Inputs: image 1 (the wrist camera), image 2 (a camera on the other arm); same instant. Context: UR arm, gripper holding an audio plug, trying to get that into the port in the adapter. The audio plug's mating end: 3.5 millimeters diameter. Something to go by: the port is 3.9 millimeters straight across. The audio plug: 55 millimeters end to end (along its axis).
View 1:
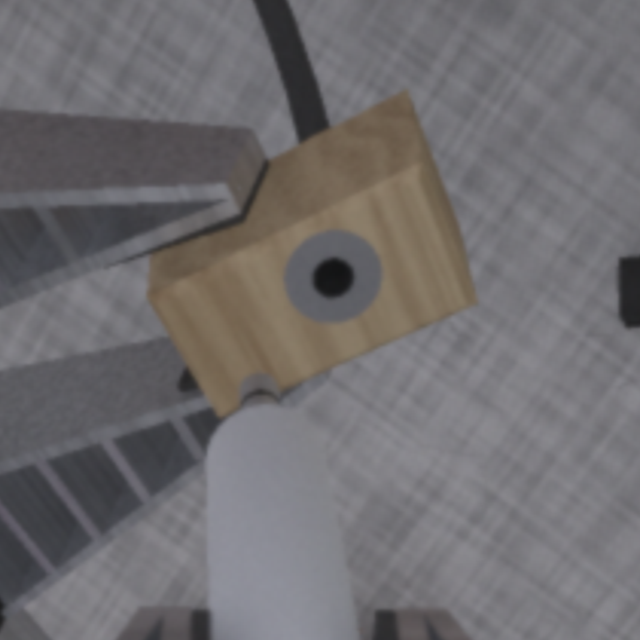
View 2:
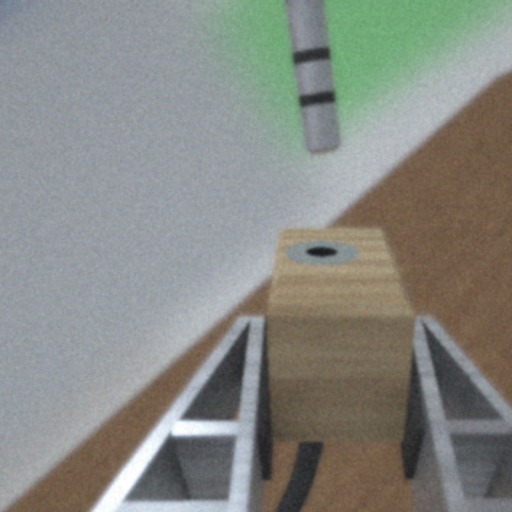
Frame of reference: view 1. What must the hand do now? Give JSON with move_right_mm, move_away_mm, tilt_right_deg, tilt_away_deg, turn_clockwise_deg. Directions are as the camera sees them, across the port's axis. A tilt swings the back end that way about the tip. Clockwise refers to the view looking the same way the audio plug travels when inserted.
{"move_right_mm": 7.1, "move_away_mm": -2.9, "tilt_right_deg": -3, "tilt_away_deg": 10, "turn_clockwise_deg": 0}
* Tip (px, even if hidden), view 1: (258, 390)
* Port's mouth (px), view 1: (333, 278)
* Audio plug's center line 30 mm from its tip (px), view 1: (276, 567)
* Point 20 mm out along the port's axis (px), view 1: (345, 405)
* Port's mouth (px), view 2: (321, 252)
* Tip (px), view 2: (324, 152)
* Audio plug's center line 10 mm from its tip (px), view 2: (308, 34)
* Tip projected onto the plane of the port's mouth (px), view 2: (322, 275)
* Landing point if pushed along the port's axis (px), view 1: (257, 313)
